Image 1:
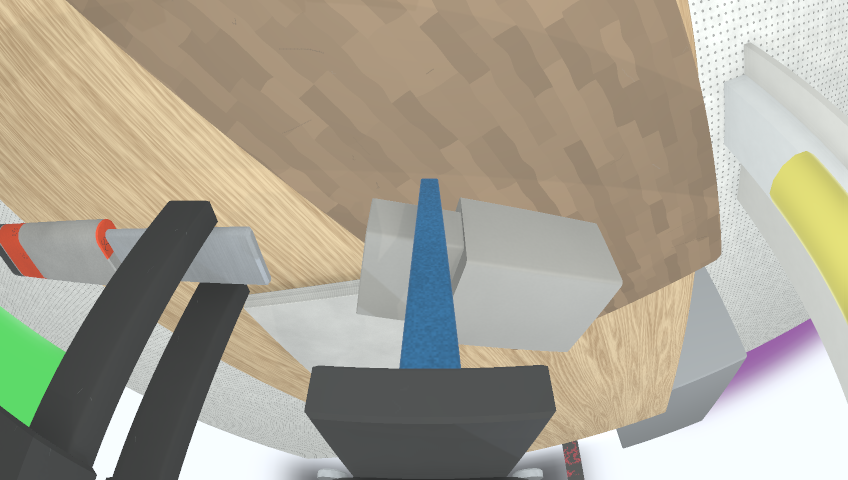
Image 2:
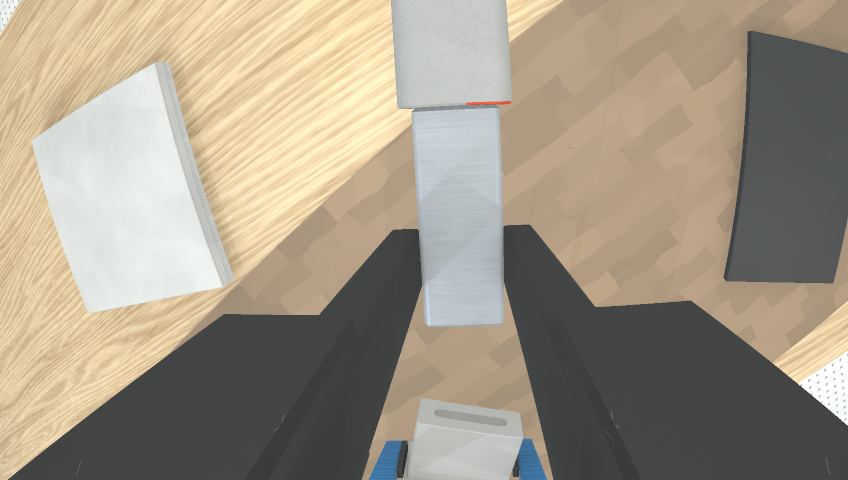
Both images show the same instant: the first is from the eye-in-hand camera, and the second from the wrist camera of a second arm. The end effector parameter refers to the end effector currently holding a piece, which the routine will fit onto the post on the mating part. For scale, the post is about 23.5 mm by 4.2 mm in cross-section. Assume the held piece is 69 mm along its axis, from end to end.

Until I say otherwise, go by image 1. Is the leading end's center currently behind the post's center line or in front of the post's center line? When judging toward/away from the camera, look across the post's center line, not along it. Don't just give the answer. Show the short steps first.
Image 1: leading end at (363, 259), post at (261, 257)
Image 2: leading end at (471, 417), post at (464, 324)
Let g be the gap along the axis, d the offset away from image 1's camera, and s the offset downward in image 1
s ≈ 0.4 mm
In image 1 it looks 28.6 mm out along the axis: 0.91 g + 0.42 d = 28.6
In image 2 it looks 30.4 mm out along the axis: 0.91 g - 0.3 d + 0.29 s = 30.4
Solving: g = 32.5 mm, d = -2.3 mm
Final answer: In front

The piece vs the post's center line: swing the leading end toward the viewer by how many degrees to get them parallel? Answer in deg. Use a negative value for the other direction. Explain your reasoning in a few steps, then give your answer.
If it were straight, the piece would be seen about 80° from end-on
It's seen about 89° from end-on
Its tail end leans 89 - 80 = 9° away from the viewer, so its leading end points toward the viewer
Final answer: -9

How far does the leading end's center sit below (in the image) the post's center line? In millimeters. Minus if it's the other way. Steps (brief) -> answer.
Leading end at (363, 259), post at (261, 257)
Gap along the axis ≈ 32.6 mm
Pushed straight on, it lands at (257, 258)
Its miss has a component of 1.4 px toward the bottom of the picture
Scale that way ≈ 3.31 px/mm
Offset = 1.4 / 3.31 = 0.4 mm
Final answer: +0.4

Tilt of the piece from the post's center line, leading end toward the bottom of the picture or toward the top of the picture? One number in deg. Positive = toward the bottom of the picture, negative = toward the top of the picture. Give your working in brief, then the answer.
Leading end at (363, 259)
50 mm back along its center line: (528, 283)
If it were straight, that would be at (538, 258)
The difference has a component of 25.2 px toward the bottom of the picture
At about 3.38 px/mm, that's 25.2 / 3.38 = 7.5 mm
Its tail end leans asin(7.5 / 50) = 9° that way, so its leading end points toward the top of the picture
Final answer: -9
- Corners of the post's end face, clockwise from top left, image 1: (252, 229), (271, 277), (269, 282), (249, 234)
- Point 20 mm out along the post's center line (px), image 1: (322, 257)
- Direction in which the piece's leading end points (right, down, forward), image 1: [-0.98, -0.15, -0.13]
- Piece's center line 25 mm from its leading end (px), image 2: (456, 472)
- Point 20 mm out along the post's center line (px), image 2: (466, 382)
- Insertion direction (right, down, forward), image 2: [-0.06, -0.97, -0.25]
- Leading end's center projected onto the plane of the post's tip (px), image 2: (469, 327)
